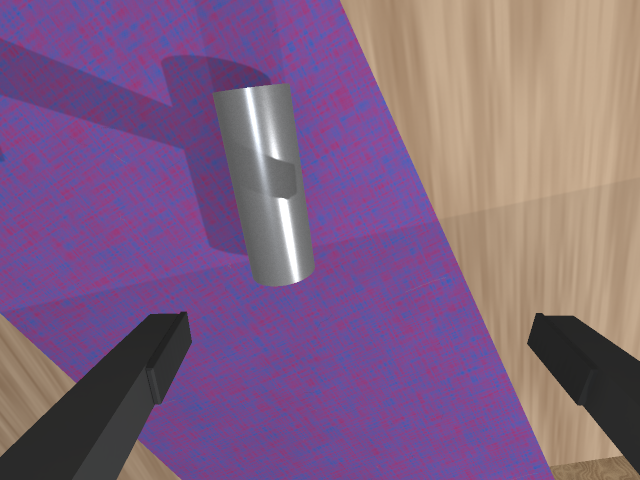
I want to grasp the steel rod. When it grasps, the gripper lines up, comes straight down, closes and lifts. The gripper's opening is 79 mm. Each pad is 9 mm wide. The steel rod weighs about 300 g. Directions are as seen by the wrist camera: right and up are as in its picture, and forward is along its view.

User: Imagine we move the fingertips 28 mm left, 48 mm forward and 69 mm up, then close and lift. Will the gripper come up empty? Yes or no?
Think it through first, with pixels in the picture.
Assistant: Open fingertips: [162, 105] and [376, 107]
Their height above the table: 7 mm
Way in: clear.
The fingers overlap it by 20 mm from their tips.
Width at the pads: 26 mm
Once gripped, the pads press on it head-on.
Weight: about 300 g
Center of mass: [269, 188], 29 mm horizontally from the middle of where it's gripped
The pads can hold that.
Answer: No

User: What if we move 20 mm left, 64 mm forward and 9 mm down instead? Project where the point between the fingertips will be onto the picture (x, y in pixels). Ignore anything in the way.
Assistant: [295, 311]

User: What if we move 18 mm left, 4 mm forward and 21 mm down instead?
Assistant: [286, 408]

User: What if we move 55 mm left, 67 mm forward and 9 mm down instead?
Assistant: [212, 310]

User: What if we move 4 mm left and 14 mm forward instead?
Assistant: [341, 314]

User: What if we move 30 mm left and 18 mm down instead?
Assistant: [232, 405]

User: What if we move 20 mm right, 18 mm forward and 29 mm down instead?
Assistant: [422, 413]

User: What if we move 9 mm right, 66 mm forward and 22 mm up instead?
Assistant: [363, 236]
